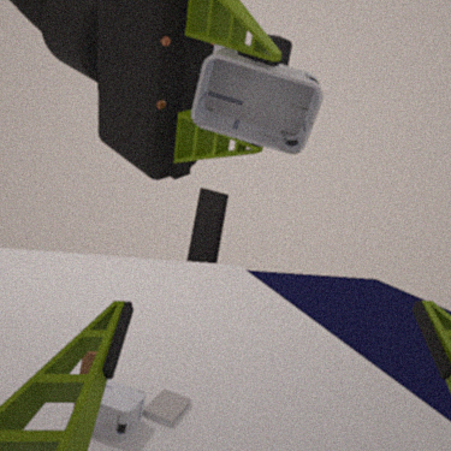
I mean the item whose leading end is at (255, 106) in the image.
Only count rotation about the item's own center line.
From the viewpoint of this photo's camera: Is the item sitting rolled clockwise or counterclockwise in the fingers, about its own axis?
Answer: Clockwise

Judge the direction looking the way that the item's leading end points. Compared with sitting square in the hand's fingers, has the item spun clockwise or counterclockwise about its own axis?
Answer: Counterclockwise
